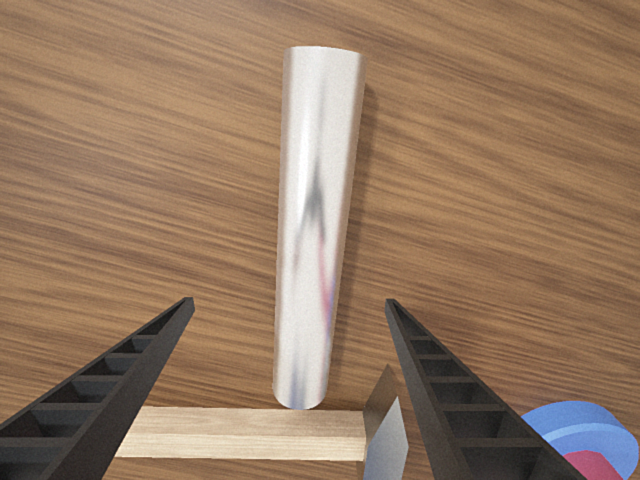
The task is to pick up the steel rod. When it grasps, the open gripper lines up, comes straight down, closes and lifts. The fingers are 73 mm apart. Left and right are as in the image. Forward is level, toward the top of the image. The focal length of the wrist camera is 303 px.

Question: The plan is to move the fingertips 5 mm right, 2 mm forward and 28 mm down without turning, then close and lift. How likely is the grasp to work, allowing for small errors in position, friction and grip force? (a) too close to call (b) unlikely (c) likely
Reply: b

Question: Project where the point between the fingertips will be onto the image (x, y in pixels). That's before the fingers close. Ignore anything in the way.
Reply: (306, 266)

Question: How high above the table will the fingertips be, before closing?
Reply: 30 mm

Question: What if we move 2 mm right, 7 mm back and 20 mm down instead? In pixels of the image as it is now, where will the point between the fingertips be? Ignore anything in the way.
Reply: (298, 291)
